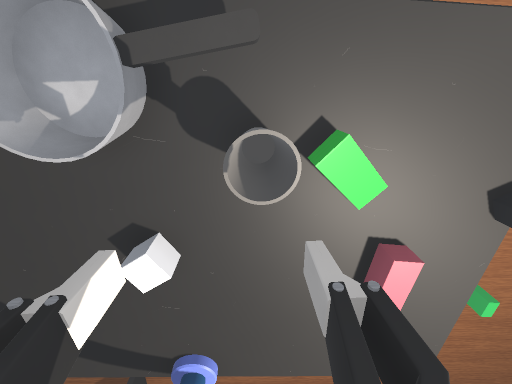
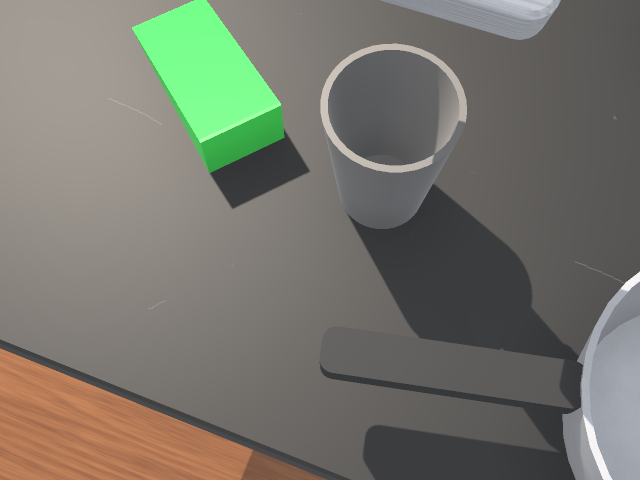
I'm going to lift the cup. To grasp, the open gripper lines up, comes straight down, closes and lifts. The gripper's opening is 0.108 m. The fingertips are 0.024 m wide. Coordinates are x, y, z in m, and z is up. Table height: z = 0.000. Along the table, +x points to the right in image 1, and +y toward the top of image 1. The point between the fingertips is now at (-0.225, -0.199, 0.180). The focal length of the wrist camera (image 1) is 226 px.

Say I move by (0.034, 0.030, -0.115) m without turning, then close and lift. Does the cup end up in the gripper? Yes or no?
Yes
